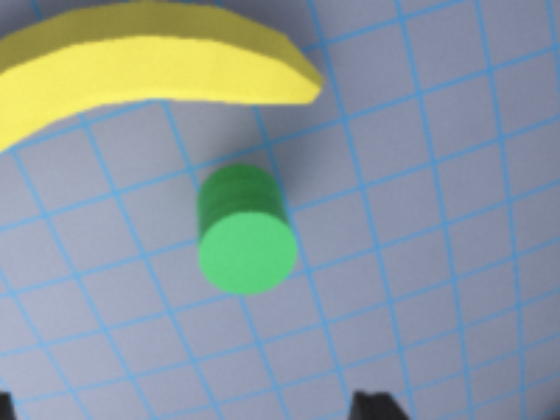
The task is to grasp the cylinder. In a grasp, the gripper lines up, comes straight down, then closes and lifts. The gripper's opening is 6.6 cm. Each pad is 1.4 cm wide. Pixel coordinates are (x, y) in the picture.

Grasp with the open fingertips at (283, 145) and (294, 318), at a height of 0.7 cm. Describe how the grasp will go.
It slips out as the fingers close.
